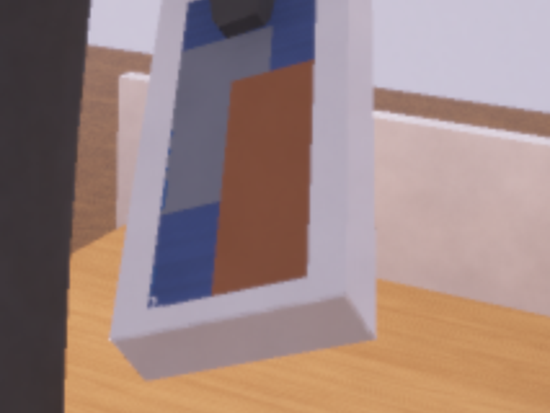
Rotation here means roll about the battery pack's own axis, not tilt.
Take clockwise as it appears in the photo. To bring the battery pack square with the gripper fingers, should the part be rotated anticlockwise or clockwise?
anticlockwise
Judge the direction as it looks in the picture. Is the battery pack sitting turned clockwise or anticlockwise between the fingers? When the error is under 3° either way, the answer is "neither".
clockwise
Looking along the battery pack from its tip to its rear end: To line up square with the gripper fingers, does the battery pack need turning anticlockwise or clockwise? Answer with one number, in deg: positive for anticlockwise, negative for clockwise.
4
